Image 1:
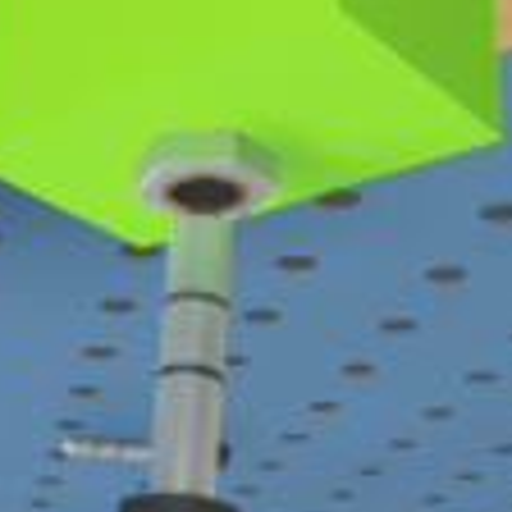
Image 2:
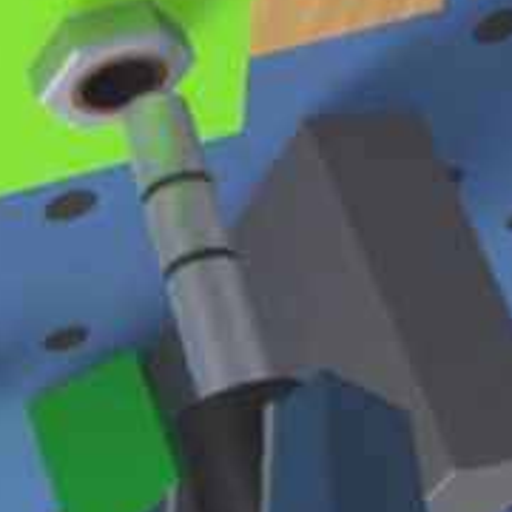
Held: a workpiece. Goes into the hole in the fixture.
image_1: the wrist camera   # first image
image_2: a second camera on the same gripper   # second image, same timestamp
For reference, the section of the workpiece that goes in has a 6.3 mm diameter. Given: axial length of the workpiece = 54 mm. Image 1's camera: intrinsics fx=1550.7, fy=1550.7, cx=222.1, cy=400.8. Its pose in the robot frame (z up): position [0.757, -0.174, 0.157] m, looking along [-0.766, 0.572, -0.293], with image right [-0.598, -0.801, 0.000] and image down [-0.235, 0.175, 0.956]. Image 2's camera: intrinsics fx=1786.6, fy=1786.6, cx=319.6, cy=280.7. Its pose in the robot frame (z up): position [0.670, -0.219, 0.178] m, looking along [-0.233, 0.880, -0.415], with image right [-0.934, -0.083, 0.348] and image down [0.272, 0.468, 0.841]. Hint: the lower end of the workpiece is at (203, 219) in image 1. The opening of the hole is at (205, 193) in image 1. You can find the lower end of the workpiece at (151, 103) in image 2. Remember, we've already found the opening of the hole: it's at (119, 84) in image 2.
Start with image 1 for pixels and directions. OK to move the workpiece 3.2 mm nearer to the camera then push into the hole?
No. Swing the workpiece's back end 4° to the right, pivoting on its tip. Then make that move, and push it straight in.
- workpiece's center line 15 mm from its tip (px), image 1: (192, 359)
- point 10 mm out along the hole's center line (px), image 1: (204, 288)
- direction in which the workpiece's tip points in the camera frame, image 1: [0.07, -0.95, 0.32]
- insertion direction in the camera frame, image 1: [0.00, -0.96, 0.29]
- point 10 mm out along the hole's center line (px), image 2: (155, 177)
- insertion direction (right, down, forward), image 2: [-0.35, -0.84, 0.41]
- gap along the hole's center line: 1.4 mm
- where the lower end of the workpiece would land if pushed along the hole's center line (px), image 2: (146, 90)
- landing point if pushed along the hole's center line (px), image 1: (203, 207)
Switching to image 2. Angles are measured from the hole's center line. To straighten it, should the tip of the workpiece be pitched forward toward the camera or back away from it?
The tip should be pitched back away from the camera.
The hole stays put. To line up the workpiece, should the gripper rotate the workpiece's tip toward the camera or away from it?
Rotate the tip 2° away from the camera.
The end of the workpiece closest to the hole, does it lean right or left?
It leans right.
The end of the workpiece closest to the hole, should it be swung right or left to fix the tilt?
It should be swung left.
